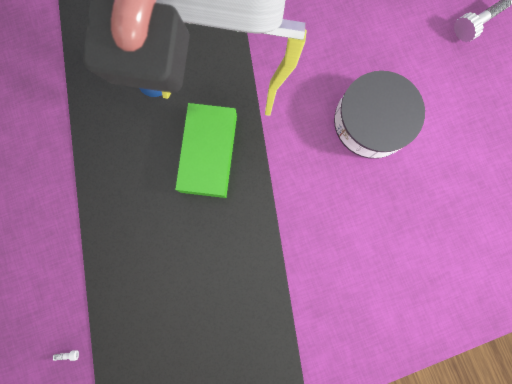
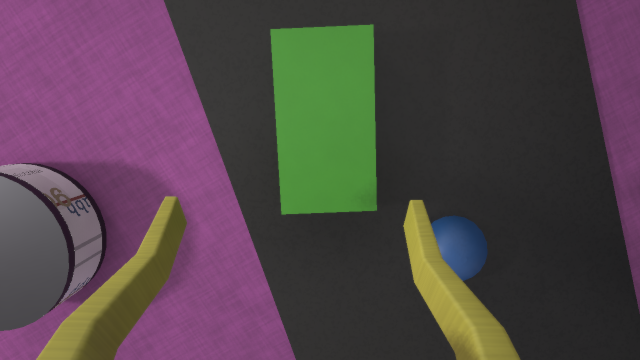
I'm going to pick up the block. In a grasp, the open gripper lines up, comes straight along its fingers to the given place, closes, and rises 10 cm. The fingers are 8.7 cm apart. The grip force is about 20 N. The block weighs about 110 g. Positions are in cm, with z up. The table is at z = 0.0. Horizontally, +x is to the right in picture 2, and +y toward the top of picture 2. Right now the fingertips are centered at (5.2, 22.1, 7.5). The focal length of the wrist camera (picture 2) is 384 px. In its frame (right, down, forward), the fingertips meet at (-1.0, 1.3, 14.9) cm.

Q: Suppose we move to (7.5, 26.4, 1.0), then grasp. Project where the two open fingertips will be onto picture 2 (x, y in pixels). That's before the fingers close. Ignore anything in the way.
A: (263, 102) and (425, 104)

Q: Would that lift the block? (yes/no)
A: yes

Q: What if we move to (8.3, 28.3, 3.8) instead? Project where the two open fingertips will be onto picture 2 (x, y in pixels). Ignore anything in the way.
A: (270, 58) and (460, 60)
